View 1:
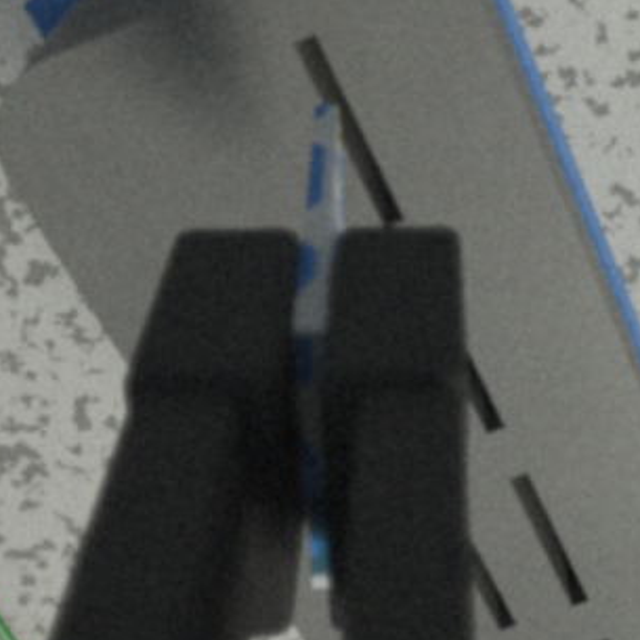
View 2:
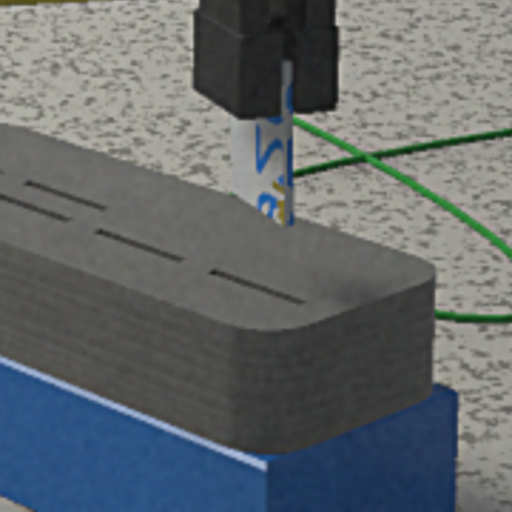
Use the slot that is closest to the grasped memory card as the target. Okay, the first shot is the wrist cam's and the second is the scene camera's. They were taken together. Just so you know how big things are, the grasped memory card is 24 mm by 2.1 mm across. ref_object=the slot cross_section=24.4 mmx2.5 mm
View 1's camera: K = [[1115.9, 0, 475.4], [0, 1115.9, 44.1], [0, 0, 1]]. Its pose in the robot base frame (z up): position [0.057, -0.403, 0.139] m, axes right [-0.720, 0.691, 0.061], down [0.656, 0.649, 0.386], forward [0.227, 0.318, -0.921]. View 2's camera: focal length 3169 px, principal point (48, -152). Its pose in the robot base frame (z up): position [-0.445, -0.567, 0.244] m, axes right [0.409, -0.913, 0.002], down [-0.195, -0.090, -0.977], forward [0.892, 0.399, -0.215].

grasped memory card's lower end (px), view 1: (331, 214)
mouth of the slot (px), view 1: (351, 135)
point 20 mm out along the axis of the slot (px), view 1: (342, 235)
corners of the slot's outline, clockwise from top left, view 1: (293, 43), (315, 34), (405, 220), (384, 228)
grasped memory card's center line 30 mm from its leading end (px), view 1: (318, 447)
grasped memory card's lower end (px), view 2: (262, 209)
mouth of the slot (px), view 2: (256, 286)
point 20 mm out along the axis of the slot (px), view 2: (258, 187)
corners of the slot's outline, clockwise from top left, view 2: (206, 272), (215, 269), (308, 301), (299, 305)
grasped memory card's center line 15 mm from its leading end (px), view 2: (261, 133)
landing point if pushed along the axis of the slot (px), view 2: (261, 284)
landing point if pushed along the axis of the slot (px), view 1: (340, 140)
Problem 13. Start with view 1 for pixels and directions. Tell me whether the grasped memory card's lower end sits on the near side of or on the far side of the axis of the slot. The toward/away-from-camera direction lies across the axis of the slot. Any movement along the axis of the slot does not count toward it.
far side
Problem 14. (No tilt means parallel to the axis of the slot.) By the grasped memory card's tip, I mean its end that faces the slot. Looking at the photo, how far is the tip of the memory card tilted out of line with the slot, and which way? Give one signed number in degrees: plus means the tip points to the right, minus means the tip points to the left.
-2°
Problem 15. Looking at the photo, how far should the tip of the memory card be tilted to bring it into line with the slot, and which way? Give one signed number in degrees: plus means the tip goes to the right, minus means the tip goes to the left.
2°
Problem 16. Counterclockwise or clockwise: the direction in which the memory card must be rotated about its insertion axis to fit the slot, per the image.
counterclockwise
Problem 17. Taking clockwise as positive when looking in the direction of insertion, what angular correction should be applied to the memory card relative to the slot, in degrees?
-22°
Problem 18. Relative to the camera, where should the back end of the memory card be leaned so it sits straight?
Toward the camera
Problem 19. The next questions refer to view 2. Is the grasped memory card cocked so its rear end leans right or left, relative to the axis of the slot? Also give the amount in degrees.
left, 2°
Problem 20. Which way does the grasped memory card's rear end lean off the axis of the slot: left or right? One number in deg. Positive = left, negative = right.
2
